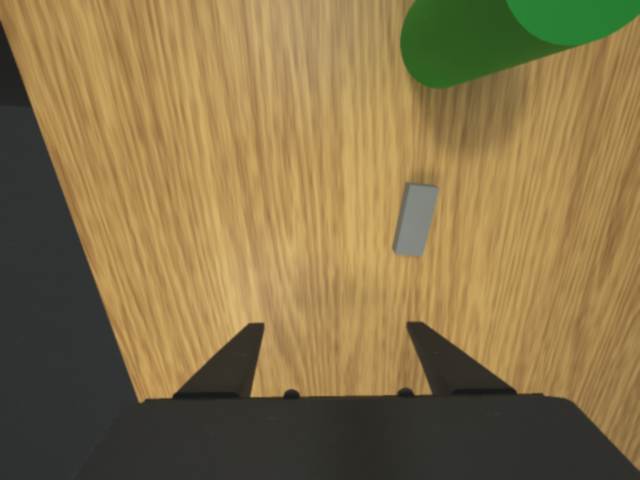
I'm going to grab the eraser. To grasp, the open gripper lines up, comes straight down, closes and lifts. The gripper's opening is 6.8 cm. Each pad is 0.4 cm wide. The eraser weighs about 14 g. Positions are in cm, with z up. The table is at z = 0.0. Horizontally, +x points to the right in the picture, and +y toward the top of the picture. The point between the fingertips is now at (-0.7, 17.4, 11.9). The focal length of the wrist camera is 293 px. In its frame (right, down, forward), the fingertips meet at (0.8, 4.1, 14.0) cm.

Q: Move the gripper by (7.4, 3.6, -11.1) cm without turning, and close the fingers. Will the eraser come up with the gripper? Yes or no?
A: Yes

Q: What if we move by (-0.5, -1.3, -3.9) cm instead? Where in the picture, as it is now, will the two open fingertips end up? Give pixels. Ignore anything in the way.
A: (267, 303) and (377, 302)

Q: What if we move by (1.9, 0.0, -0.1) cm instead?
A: (305, 323) and (445, 322)

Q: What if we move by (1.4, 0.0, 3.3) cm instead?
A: (289, 381) and (470, 378)

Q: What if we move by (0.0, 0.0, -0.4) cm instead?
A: (265, 320) and (404, 319)

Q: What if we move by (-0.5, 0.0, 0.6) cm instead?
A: (251, 334) and (399, 332)

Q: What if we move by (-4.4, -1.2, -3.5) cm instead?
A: (201, 306) and (314, 305)

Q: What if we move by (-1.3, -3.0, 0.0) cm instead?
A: (242, 375) and (374, 373)
